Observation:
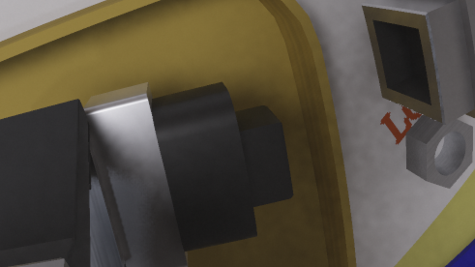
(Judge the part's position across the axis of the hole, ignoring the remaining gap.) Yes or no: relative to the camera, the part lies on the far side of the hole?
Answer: Yes
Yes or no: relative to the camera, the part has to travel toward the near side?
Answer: Yes
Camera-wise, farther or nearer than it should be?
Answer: Farther
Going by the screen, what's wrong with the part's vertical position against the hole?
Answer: It's low
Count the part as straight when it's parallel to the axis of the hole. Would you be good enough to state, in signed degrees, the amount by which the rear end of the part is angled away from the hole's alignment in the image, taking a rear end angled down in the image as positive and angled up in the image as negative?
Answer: -10°
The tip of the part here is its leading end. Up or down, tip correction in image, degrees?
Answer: Up 10°
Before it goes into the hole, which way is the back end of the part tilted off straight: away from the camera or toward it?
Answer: The back end is tilted 9° away from the camera.
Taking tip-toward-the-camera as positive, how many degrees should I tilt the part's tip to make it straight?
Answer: -9 degrees
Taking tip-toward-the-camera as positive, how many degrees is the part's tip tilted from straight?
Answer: 9 degrees
